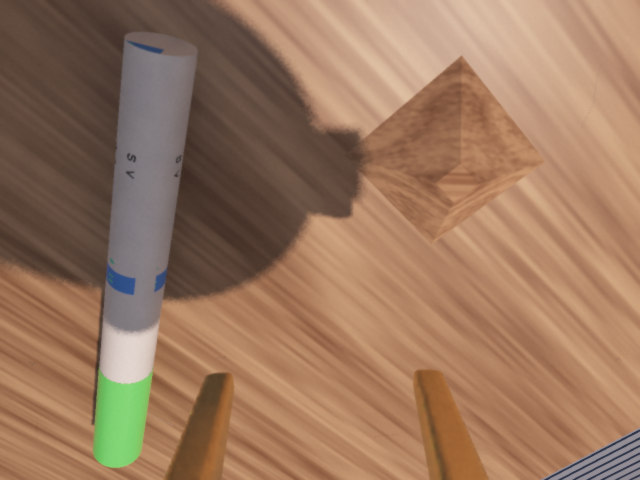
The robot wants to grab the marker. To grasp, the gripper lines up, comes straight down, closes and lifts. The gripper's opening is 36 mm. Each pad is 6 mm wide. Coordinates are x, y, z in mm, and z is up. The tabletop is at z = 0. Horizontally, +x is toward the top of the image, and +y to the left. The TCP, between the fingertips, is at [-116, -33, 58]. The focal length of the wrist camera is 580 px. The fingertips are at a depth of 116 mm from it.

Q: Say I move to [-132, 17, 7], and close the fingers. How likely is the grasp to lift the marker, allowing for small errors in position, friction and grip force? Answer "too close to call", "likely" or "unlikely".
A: likely
